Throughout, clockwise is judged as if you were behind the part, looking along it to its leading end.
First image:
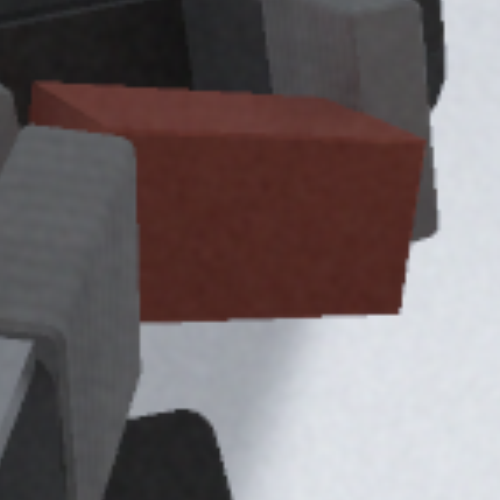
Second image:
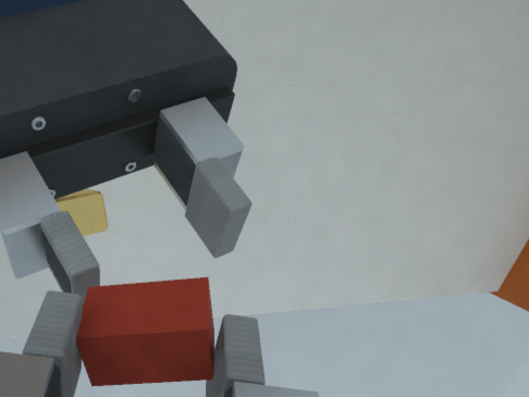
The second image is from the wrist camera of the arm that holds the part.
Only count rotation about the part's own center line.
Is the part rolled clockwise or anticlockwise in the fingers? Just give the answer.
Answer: Anticlockwise
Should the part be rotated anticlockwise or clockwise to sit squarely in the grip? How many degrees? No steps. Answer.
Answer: Clockwise, 15.4°
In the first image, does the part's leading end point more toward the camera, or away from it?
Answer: Toward
